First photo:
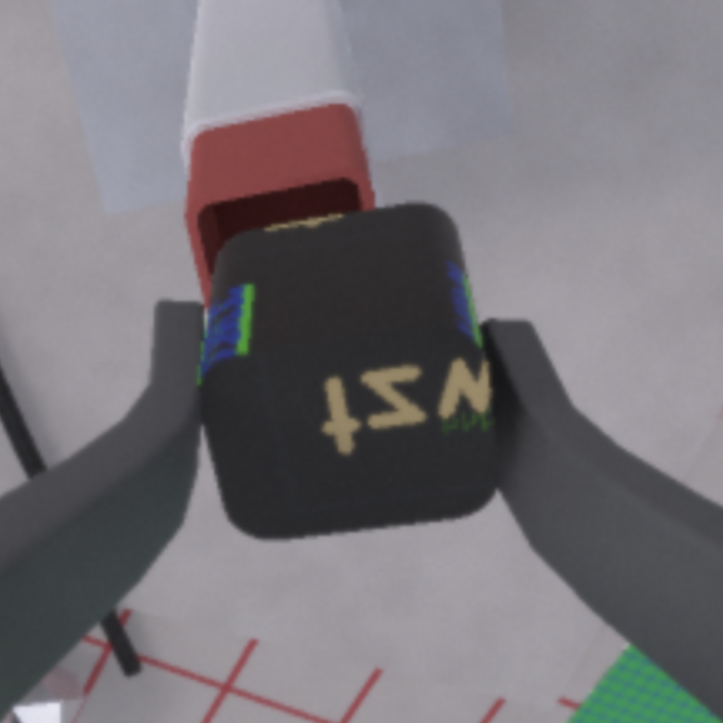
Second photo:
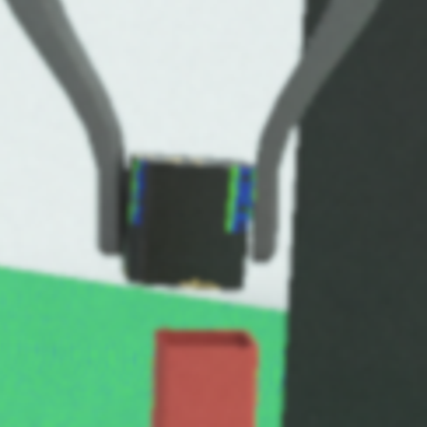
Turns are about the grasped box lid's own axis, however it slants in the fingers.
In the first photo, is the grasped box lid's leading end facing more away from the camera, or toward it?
away

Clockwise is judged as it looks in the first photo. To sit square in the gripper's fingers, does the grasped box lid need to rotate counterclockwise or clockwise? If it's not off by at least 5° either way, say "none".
clockwise
